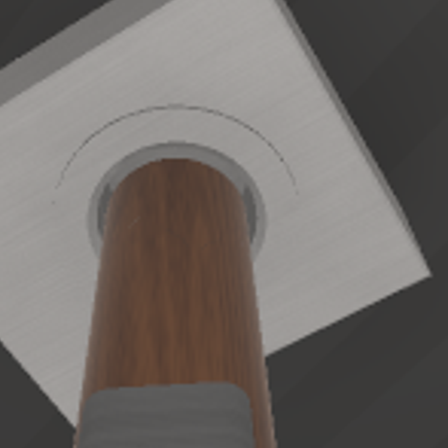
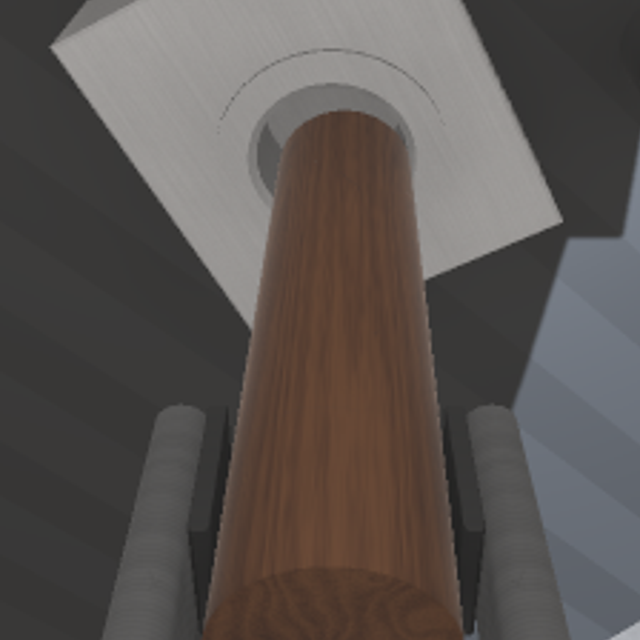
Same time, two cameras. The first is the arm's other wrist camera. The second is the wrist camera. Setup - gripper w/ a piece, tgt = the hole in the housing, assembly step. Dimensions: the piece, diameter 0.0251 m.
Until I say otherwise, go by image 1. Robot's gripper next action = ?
Shift the piece 2.5 mm away from the camera. Then guide it straight in.
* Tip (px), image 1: (176, 221)
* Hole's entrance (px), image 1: (176, 225)
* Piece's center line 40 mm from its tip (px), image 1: (175, 357)
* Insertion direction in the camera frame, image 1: [0.00, -0.48, 0.87]
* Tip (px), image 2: (344, 170)
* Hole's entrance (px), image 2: (331, 161)
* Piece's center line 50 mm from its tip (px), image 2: (340, 335)
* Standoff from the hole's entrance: 3.5 mm
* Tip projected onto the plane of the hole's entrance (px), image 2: (344, 162)
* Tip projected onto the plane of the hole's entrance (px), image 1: (176, 212)
